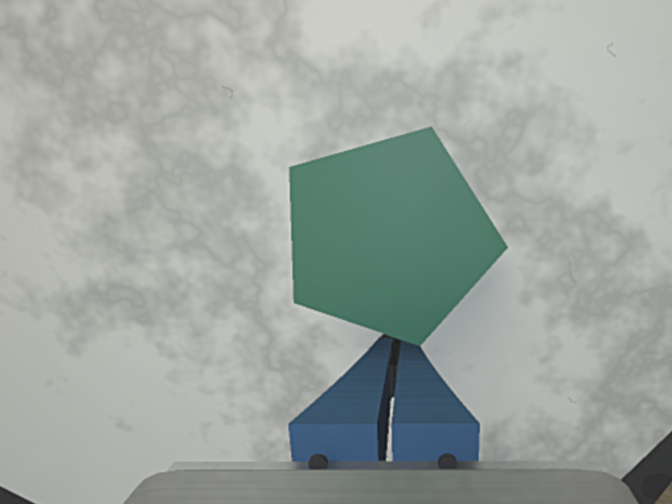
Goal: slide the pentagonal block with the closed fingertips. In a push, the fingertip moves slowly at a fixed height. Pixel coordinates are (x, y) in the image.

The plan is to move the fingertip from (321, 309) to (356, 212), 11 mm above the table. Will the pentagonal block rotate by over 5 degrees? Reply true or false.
true
